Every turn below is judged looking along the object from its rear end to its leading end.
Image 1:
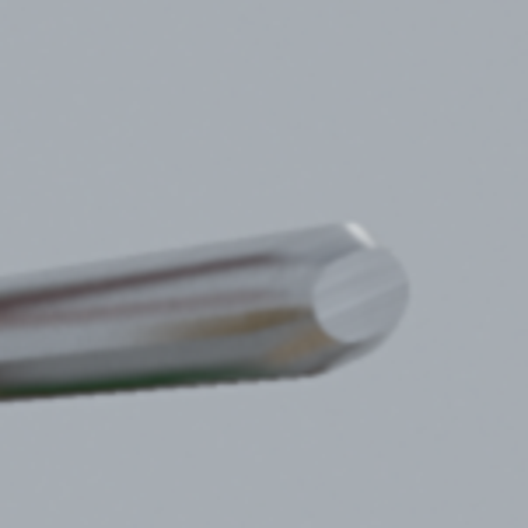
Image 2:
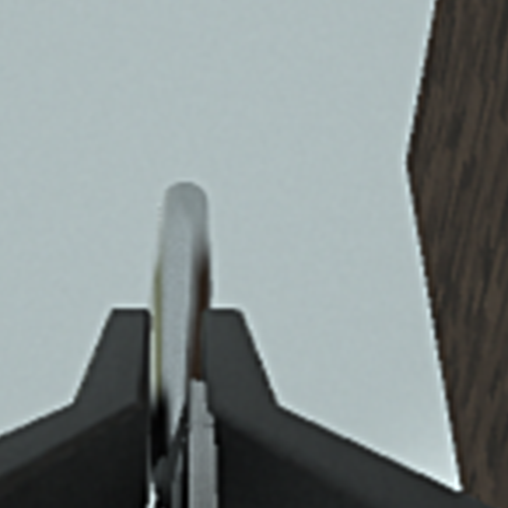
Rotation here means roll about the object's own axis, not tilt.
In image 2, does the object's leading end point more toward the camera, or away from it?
Away

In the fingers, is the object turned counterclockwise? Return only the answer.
No
